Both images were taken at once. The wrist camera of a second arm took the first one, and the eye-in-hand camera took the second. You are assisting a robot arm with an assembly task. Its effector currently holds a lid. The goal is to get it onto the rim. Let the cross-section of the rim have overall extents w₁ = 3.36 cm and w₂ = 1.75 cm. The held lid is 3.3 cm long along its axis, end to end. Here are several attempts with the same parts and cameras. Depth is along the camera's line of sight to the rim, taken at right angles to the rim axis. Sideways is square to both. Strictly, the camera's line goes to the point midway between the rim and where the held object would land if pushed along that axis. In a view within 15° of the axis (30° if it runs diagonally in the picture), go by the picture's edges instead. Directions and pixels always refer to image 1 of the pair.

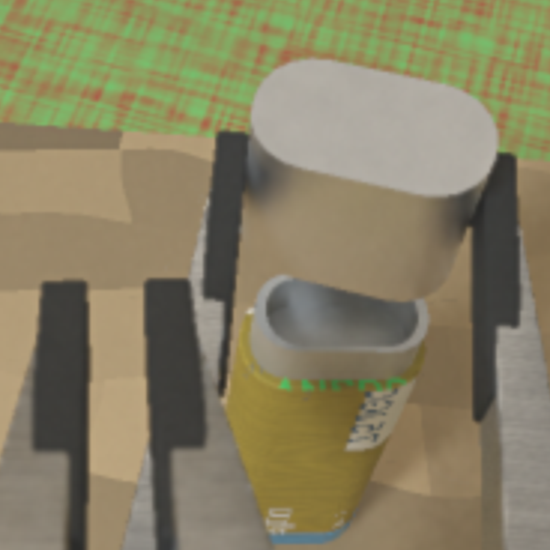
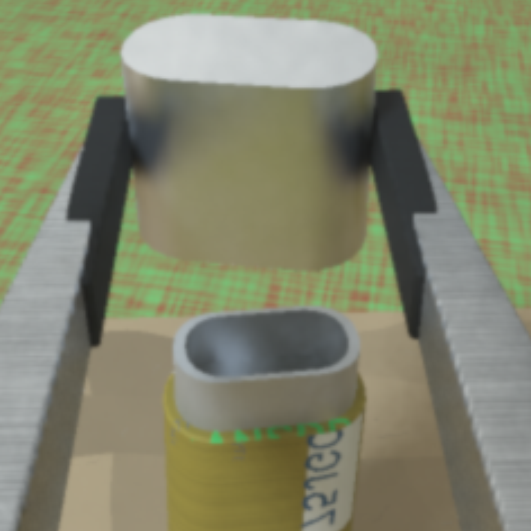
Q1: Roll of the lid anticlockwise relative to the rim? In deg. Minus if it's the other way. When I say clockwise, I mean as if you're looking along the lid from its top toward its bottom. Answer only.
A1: -17

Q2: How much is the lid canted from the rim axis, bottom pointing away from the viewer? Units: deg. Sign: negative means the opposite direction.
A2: 2

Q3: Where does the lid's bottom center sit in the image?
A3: [347, 237]

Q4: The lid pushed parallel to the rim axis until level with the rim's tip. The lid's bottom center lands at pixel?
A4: [325, 311]

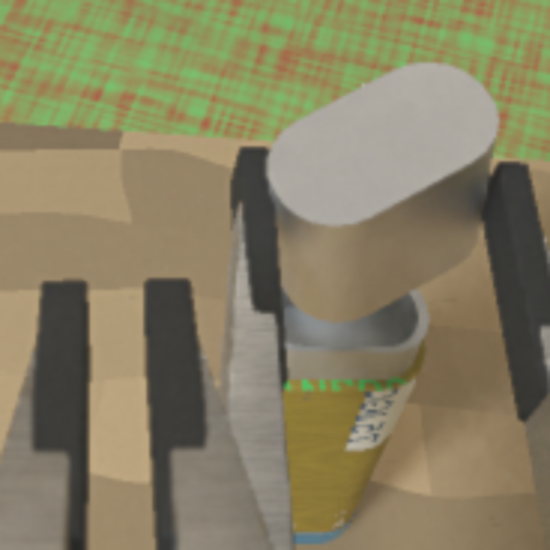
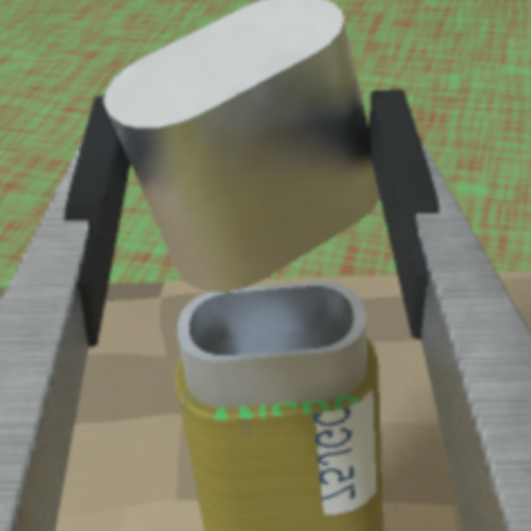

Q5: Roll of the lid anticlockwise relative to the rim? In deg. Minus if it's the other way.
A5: 28

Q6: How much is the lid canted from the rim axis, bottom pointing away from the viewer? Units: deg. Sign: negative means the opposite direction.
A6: 5

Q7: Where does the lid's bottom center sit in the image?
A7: [378, 247]

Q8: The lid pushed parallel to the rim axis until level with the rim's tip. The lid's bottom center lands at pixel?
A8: [357, 308]

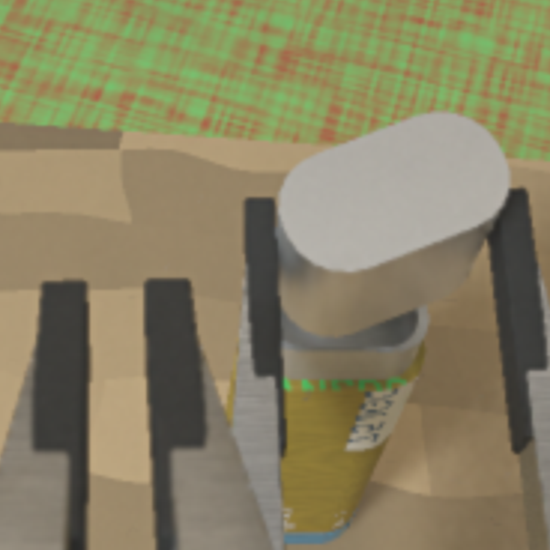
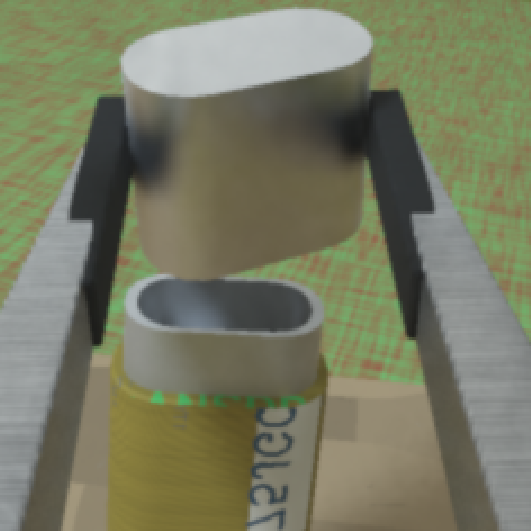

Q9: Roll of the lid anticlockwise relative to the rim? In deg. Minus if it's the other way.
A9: 21

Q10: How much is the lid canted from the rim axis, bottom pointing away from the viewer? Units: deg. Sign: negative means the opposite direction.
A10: 12

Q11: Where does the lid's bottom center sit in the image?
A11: [373, 265]

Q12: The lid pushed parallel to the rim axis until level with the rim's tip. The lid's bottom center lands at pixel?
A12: [359, 304]

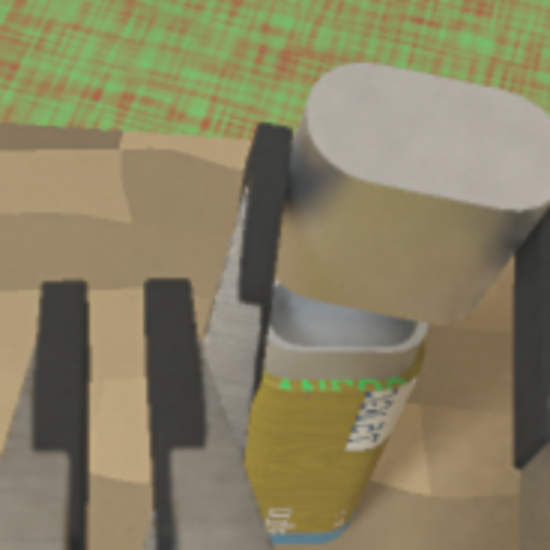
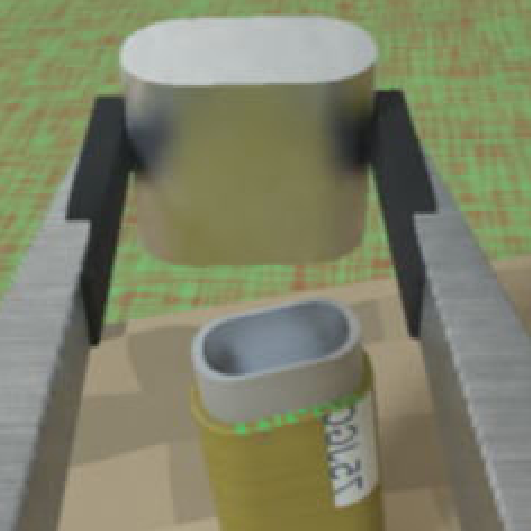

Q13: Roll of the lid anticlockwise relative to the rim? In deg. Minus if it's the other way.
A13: -9

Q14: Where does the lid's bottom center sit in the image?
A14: [372, 256]

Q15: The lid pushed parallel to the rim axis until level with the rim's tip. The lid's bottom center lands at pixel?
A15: [335, 364]

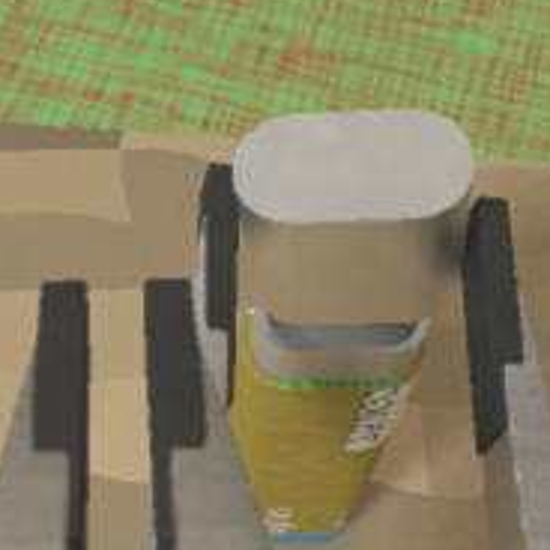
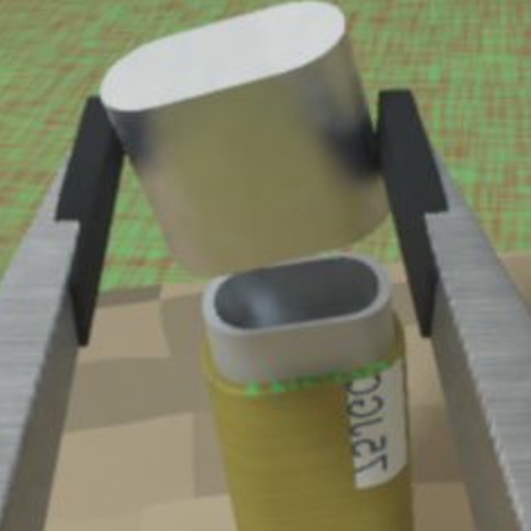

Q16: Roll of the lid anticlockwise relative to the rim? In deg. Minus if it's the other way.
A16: -4

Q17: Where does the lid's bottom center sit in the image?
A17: [353, 272]

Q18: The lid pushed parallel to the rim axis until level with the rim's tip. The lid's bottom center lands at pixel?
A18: [337, 322]

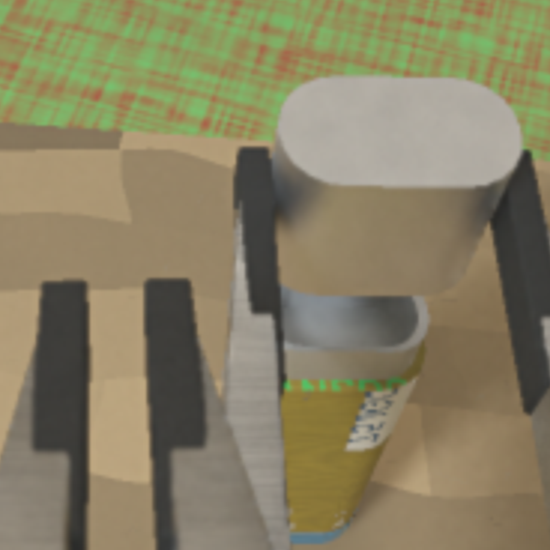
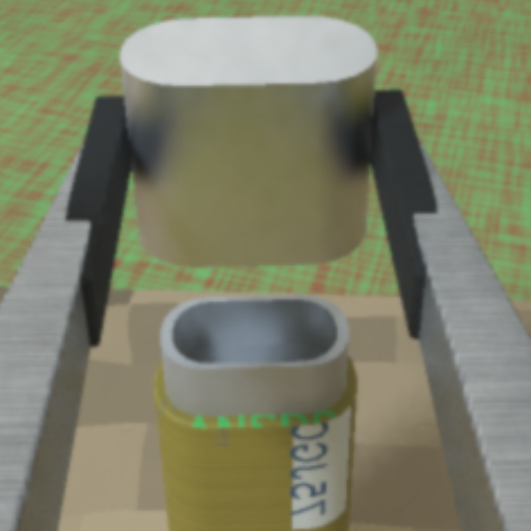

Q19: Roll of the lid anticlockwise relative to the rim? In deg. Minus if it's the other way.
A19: 0

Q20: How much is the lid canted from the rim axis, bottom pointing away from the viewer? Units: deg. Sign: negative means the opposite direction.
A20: 0

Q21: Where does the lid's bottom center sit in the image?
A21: [363, 244]

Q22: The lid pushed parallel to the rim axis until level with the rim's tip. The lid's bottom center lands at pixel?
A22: [341, 311]
